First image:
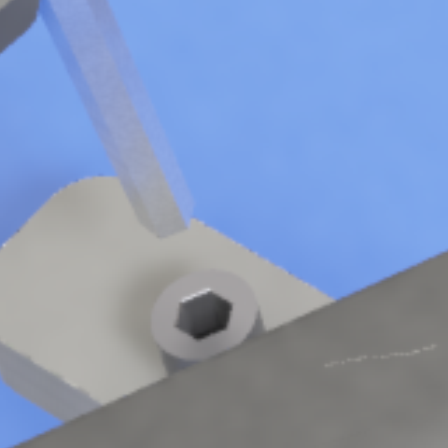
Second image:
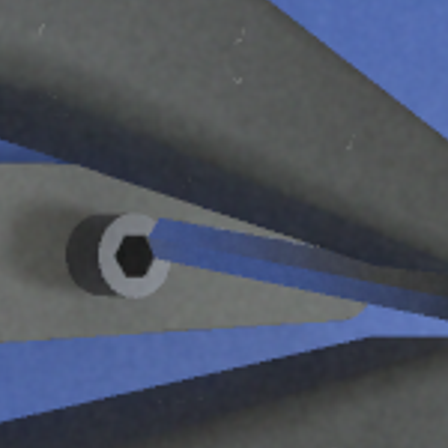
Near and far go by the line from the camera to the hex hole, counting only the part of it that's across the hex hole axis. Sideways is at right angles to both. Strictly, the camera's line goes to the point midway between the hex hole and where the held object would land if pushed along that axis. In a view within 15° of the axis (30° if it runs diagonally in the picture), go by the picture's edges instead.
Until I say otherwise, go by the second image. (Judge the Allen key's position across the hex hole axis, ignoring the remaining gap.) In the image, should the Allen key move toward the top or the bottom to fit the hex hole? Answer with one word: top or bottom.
bottom

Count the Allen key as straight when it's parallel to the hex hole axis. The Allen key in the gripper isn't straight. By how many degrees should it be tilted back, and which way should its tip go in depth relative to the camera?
6°, tip away from the camera

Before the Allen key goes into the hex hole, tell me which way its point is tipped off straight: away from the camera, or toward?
Toward

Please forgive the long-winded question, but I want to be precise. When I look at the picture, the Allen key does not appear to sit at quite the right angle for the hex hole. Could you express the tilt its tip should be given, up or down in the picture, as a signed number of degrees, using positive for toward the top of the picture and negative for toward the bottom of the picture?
-7°

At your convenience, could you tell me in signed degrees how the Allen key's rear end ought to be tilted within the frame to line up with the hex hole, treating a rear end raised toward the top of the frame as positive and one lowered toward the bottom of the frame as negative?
+7°

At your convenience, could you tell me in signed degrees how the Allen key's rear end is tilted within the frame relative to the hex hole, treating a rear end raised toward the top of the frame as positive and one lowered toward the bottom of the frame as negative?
-7°

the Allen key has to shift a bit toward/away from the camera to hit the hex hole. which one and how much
away, 3.8 mm

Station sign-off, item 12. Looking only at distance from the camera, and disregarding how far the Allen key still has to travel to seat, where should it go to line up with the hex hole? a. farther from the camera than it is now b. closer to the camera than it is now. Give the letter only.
a
